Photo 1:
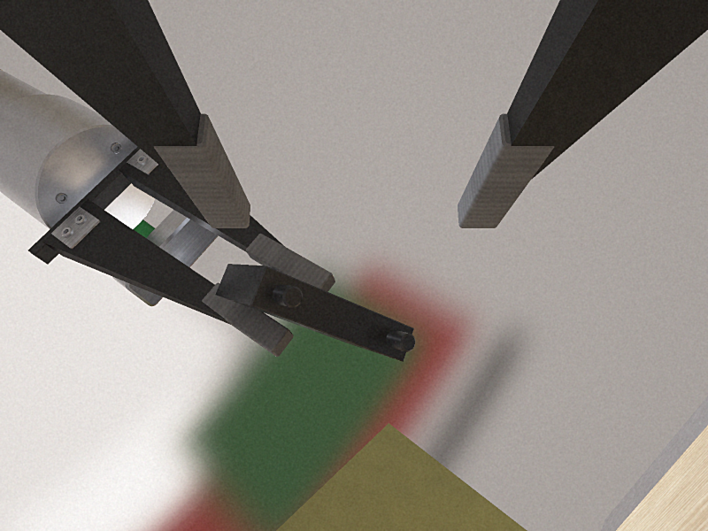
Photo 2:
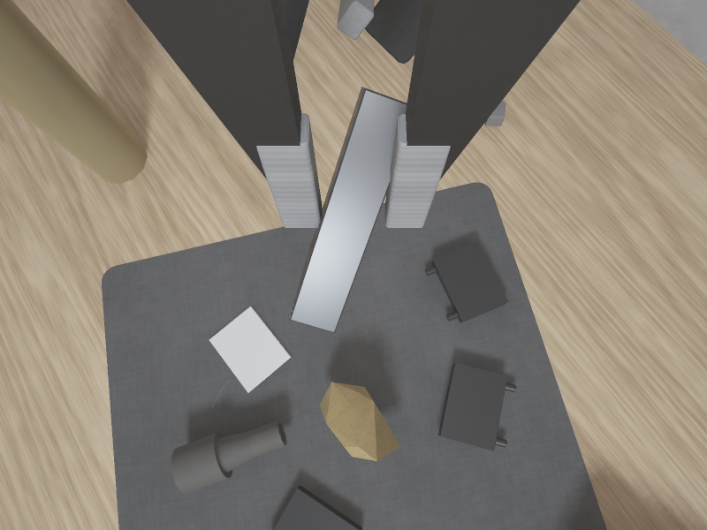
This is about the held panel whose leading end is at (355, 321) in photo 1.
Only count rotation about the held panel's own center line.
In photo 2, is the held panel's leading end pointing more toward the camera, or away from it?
away
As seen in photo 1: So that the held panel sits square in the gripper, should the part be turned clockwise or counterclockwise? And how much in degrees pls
19 degrees clockwise
